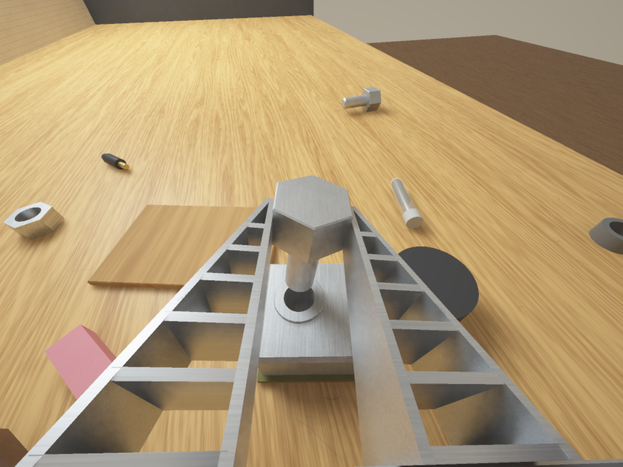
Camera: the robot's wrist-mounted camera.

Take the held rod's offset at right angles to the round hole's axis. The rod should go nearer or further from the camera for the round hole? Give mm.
Nearer, 4.8 mm.
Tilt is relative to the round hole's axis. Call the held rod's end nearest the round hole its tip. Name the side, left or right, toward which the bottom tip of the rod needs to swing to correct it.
right
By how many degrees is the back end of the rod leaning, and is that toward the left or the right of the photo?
8.3°, toward the right.
